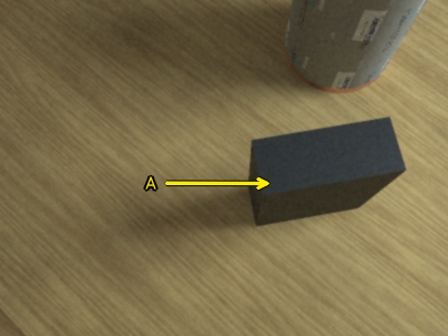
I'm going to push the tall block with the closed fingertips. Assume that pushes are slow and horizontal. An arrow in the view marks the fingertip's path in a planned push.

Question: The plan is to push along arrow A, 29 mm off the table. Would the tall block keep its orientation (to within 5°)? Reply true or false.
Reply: true
